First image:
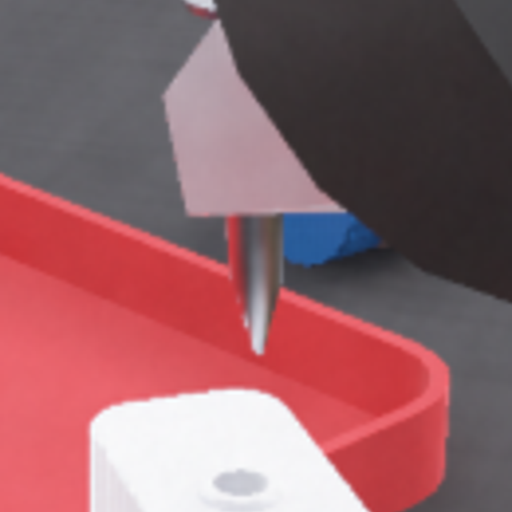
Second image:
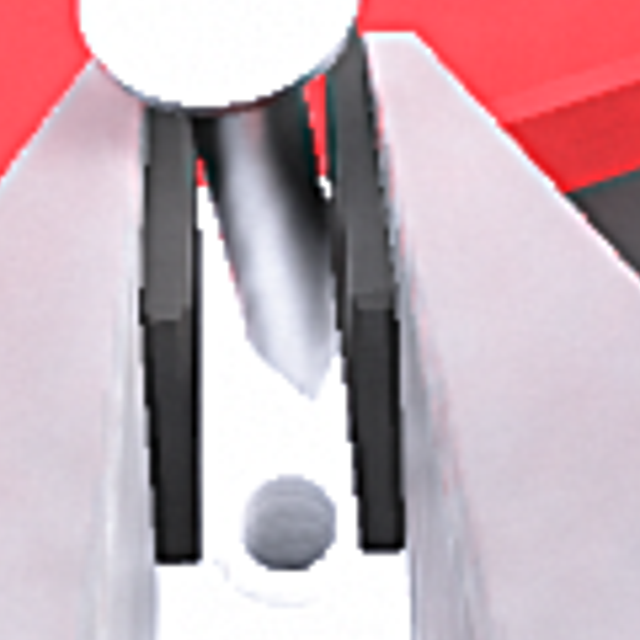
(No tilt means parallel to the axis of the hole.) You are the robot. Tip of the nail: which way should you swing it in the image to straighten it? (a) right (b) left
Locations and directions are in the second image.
b
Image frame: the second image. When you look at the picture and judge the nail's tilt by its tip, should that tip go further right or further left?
The tip should go further left.
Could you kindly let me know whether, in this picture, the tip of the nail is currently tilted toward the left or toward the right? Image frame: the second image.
The tip is tilted toward the right.
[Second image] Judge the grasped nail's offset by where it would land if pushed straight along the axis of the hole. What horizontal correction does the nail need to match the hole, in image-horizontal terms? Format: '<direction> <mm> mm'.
left 2.4 mm
